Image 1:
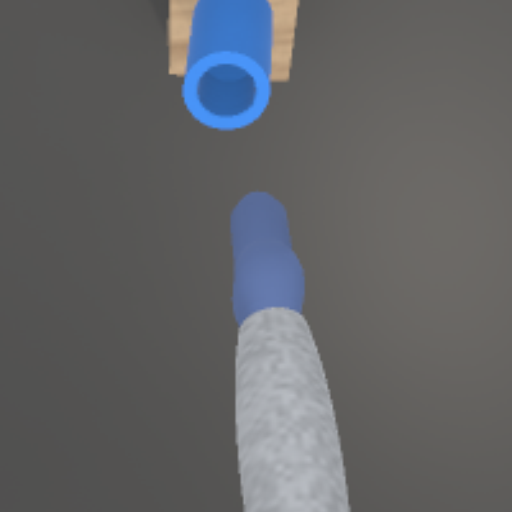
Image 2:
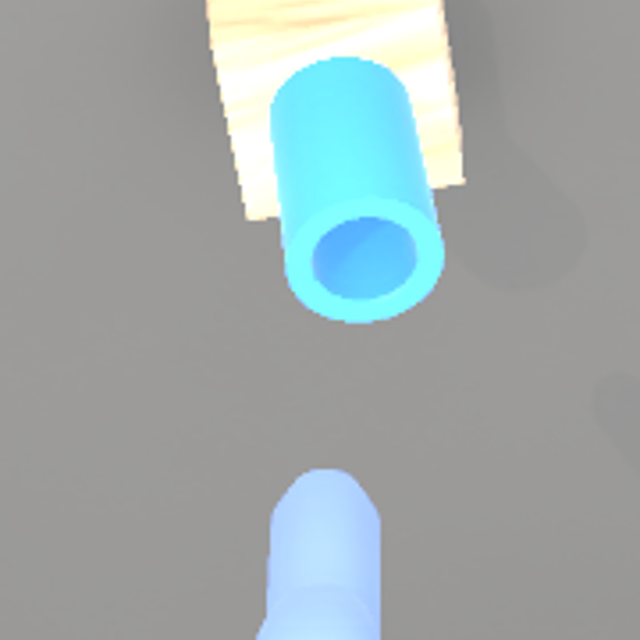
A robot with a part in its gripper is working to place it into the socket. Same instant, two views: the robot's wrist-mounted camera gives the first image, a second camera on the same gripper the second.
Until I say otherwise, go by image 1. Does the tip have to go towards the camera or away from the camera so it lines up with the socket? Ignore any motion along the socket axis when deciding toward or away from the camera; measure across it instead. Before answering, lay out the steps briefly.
Image 1: tip at [256, 206], socket at [226, 91]
Image 2: tip at [326, 494], socket at [365, 260]
Let g be the gap along the axis, d the offset away from image 1's camera, and s the offset to the right in image 1
s ≈ 3.8 mm
In image 1 it looks 9.8 mm out along the axis: 0.55 g + 0.83 d - 0.03 s = 9.8
In image 2 it looks 10.6 mm out along the axis: 0.67 g - 0.75 d + 0.01 s = 10.6
Solving: g = 16.7 mm, d = 0.9 mm
Answer: towards
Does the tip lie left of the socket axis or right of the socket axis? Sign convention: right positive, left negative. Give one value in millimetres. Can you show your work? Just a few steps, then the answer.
Tip at [256, 206], socket at [226, 91]
Gap along the axis ≈ 16.7 mm
Pushed straight in, it lands at [262, 100]
Its miss has a component of 36.7 px right
Scale that way ≈ 9.73 px/mm
Offset = 36.7 / 9.73 = 3.8 mm
Answer: 3.8
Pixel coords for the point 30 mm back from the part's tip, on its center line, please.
[290, 463]
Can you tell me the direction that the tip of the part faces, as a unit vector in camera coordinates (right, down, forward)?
[-0.03, -0.82, 0.58]
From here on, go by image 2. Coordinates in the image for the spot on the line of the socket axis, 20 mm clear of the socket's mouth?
[413, 544]
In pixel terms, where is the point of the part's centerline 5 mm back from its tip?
[324, 578]
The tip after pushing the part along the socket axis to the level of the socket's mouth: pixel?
[296, 262]
